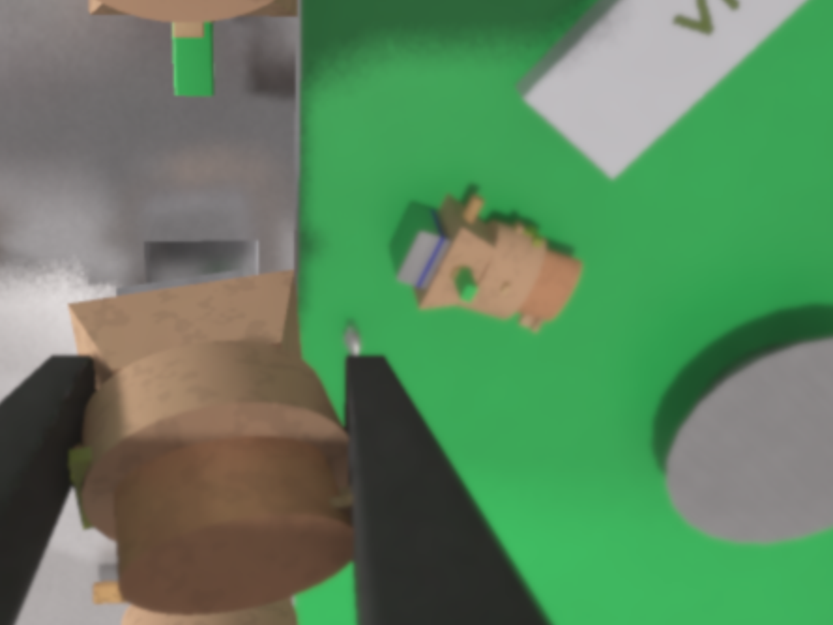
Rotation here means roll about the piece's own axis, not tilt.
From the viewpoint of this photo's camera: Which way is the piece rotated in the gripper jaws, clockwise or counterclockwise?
counterclockwise
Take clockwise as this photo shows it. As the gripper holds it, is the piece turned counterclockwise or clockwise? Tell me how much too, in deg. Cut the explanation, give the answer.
counterclockwise, 5 deg
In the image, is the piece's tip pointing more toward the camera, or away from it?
away
